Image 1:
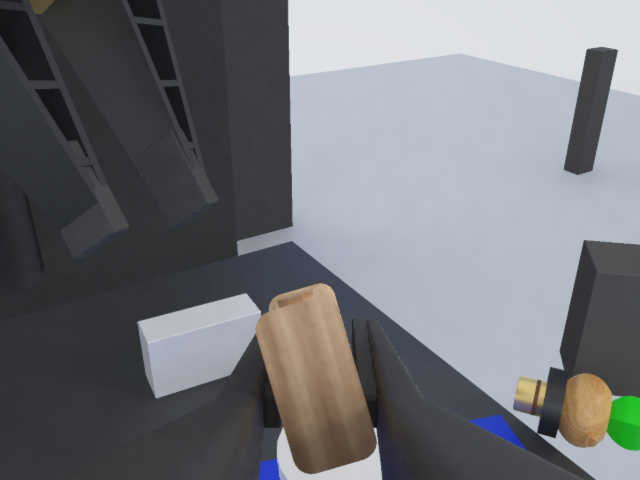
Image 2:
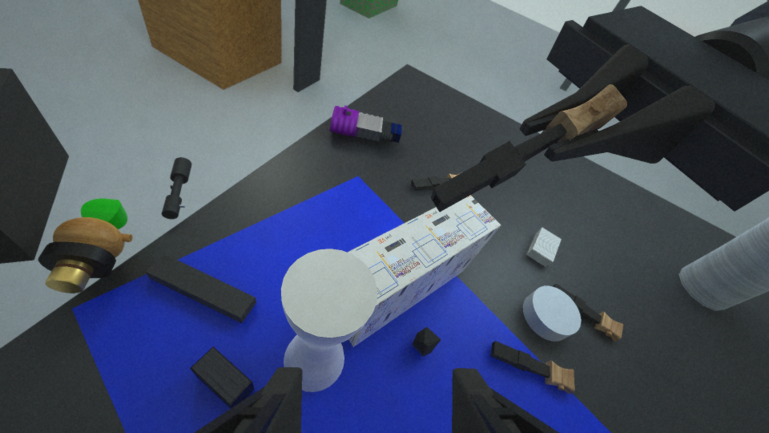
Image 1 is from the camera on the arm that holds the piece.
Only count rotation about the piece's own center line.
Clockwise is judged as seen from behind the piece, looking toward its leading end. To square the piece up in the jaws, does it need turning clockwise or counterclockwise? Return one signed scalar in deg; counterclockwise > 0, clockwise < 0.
-16
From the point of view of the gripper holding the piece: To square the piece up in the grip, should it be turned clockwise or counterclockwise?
clockwise
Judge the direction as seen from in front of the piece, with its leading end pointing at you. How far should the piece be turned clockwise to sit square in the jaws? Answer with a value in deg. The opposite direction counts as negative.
-16
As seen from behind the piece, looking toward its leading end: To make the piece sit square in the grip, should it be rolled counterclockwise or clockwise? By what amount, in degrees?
clockwise, 16 deg
